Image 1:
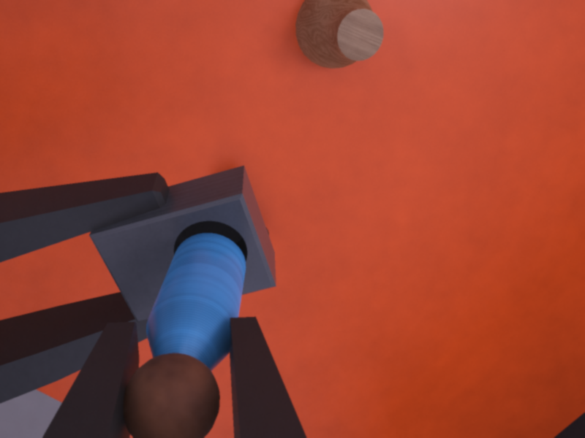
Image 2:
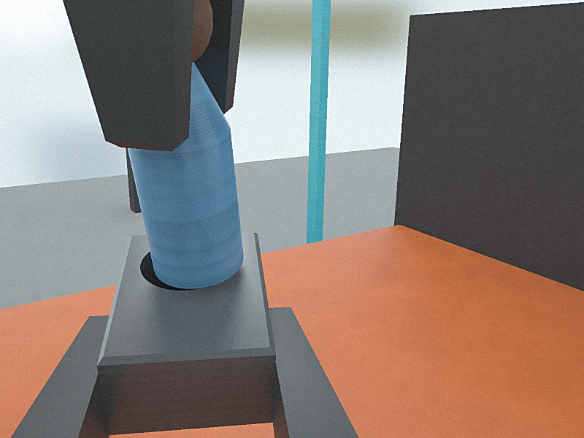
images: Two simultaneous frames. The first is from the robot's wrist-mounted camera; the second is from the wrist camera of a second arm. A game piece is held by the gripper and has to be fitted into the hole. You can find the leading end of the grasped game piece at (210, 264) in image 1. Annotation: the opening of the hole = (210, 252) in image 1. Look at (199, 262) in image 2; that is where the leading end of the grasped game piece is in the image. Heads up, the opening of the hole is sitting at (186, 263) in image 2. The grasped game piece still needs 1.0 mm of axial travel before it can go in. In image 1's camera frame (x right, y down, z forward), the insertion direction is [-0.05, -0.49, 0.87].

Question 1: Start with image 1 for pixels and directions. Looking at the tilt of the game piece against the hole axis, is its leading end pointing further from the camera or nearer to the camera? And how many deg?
further, 4.0°
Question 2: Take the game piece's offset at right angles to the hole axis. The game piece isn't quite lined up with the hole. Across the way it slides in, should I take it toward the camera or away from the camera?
toward
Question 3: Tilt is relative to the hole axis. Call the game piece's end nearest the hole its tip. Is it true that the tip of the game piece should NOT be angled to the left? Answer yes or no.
no
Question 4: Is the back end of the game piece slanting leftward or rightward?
It slants leftward.
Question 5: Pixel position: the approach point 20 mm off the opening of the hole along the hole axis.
(203, 298)
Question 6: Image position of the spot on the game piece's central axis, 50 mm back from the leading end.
(173, 397)
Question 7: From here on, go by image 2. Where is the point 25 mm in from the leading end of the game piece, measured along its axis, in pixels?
(183, 158)
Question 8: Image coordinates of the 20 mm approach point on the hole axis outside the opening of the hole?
(181, 181)
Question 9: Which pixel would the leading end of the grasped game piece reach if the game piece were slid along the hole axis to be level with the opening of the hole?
(199, 265)
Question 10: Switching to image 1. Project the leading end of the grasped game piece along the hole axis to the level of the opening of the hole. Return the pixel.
(210, 262)
